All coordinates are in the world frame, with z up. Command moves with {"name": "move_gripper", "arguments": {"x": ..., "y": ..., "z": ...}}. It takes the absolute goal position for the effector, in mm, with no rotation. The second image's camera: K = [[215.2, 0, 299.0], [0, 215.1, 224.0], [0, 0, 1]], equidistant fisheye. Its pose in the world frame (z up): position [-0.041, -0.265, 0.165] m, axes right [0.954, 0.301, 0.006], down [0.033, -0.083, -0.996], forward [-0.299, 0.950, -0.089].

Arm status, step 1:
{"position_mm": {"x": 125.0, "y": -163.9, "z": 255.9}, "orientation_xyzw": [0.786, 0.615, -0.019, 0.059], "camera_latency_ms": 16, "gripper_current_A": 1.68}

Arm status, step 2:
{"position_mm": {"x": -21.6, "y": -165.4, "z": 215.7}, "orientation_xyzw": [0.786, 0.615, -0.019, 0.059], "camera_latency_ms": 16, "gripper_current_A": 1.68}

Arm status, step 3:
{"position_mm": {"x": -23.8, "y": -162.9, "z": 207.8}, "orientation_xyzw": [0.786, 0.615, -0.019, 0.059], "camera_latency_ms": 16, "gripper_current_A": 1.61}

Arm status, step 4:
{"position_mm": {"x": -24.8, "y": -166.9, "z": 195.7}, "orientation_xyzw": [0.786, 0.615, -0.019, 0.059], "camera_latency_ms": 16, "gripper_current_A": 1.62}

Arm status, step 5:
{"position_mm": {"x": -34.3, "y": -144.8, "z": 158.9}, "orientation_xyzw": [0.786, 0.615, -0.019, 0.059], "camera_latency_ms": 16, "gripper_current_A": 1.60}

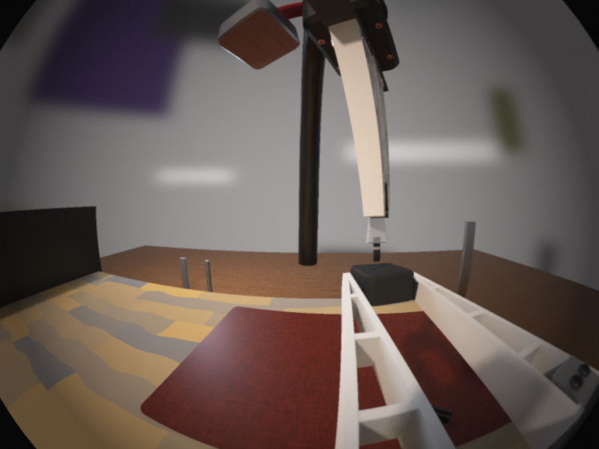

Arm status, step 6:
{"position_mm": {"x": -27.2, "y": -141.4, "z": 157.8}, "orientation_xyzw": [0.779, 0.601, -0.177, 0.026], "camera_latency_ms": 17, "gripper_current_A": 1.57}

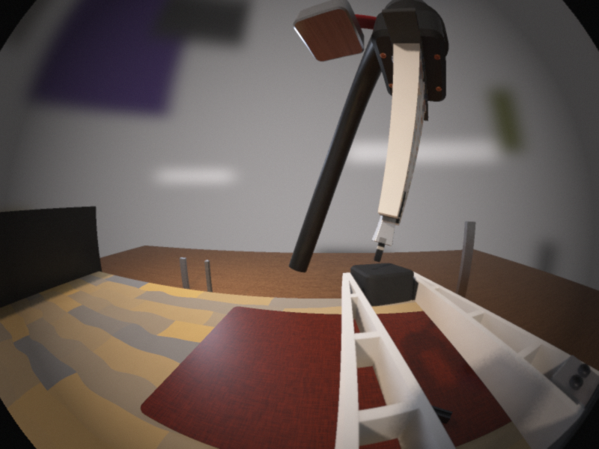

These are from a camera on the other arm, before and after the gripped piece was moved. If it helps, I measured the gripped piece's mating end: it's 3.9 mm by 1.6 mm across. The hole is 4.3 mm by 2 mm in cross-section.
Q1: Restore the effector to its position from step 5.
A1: {"name": "move_gripper", "arguments": {"x": -34.3, "y": -144.8, "z": 158.9}}
